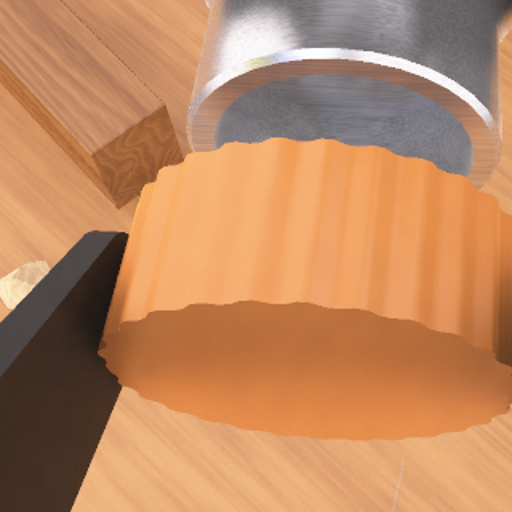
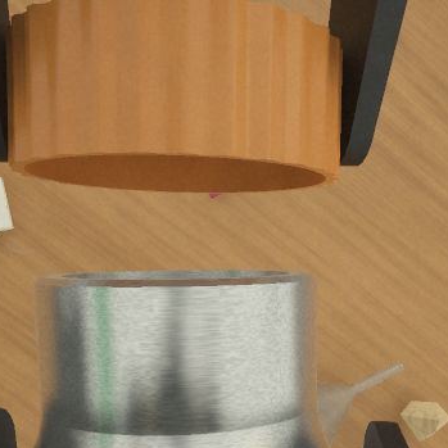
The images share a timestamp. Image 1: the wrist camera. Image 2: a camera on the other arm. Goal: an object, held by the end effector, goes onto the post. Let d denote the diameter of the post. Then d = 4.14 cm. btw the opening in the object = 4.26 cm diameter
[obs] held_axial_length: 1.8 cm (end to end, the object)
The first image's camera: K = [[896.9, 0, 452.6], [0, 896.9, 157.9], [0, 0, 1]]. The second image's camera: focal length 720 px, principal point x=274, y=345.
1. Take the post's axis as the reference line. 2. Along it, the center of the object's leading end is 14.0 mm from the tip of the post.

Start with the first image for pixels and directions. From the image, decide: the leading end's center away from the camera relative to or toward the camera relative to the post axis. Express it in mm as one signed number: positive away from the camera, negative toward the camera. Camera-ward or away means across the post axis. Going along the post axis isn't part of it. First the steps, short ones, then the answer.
The first image: leading end at x=332, y=242, post at x=345, y=155
The second image: leading end at x=178, y=177, post at x=178, y=273
Let g be the gap along the axis, d the offset away from the first image's camera, and s the offset to the right in the first image
s ≈ -0.5 mm
In the first image it looks 10.8 mm out along the axis: 0.84 g + 0.55 d = 10.8
In the second image it looks 13.9 mm out along the axis: 1.0 g + 0.04 d = 13.9
Solving: g = 14.0 mm, d = -1.7 mm
Answer: -1.7

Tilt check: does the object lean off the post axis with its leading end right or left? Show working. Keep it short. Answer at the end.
Leading end at x=332, y=242
10 mm back along its center line: x=322, y=319
If it were straight, that would be at x=325, y=319
The difference has a component of 2.6 px left
At about 8.68 px/mm, that's 2.6 / 8.68 = 0.3 mm
Its rear end leans asin(0.3 / 10) = 2° that way, so its leading end points right
Answer: Right

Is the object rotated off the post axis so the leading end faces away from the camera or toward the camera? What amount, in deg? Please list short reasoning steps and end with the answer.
If it were straight, the object would be seen about 62° from end-on
It's seen about 64° from end-on
Its rear end leans 64 - 62 = 2° away from the camera, so its leading end points toward the camera
Answer: Toward, 2 deg
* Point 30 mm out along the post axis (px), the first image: x=324, y=374
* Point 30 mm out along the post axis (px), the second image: x=172, y=64
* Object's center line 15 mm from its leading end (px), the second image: x=179, y=70
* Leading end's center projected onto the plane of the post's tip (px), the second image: x=181, y=274
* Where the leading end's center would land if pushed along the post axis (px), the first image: x=342, y=148

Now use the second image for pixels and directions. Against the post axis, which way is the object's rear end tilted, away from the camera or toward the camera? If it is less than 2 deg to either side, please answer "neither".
neither

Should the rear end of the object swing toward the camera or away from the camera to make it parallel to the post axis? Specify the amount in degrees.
Toward, 1 deg

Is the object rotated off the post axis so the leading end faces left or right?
Left

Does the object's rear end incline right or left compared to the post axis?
Right
